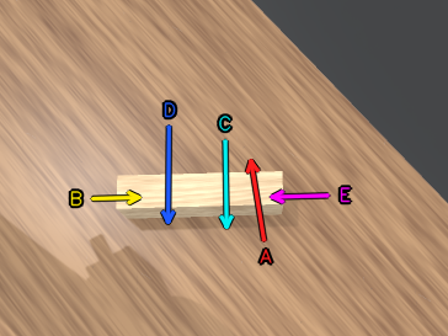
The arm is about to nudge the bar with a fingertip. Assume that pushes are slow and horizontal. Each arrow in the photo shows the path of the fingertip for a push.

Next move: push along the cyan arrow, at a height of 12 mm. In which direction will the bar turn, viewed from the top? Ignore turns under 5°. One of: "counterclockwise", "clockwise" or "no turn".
clockwise
